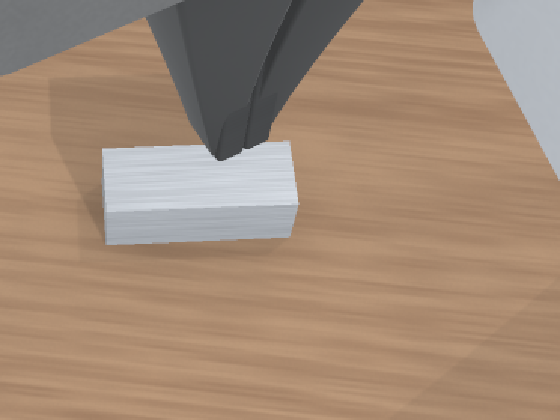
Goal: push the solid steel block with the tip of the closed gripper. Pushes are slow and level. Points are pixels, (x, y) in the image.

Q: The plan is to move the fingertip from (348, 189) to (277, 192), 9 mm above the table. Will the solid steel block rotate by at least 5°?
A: No

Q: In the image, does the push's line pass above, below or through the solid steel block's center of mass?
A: Through it

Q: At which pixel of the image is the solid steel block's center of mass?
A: (197, 193)

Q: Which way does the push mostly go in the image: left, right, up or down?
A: left
